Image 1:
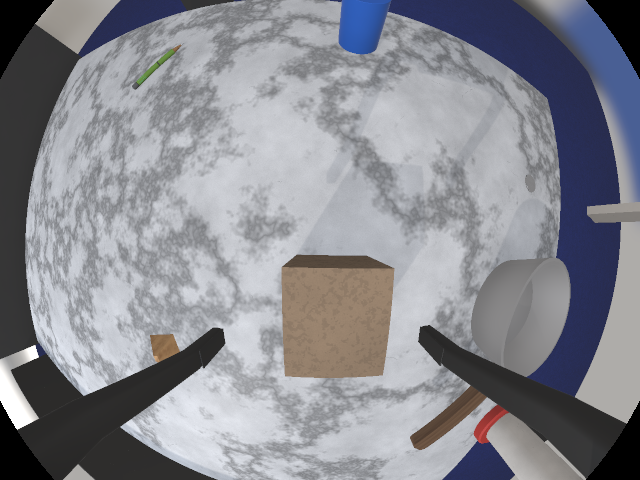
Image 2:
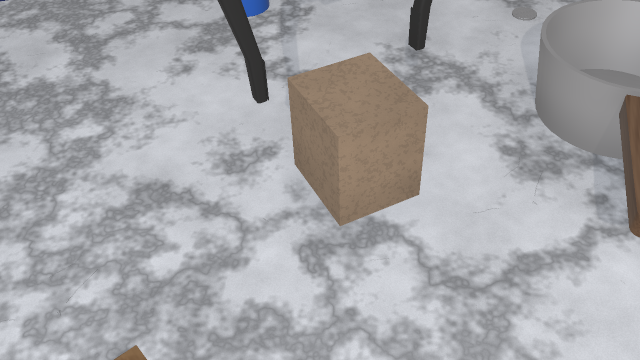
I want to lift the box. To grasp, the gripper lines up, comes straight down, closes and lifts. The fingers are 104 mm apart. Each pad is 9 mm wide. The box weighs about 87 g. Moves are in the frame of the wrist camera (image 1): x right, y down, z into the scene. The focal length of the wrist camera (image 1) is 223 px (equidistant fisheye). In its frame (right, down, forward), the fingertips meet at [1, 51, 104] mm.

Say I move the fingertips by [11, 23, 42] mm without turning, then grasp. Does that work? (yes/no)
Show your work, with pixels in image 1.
Open fingertips: [264, 342] and [405, 338]
Their height above the table: 53 mm
Way in: clear.
The fingers overlap it by 24 mm from their tips.
Width at the pads: 62 mm
Once gripped, the pads press on it head-on.
Weight: about 87 g
Center of mass: [333, 308], 23 mm horizontally from the middle of where it's gripped
The pads can hold that.
Answer: yes
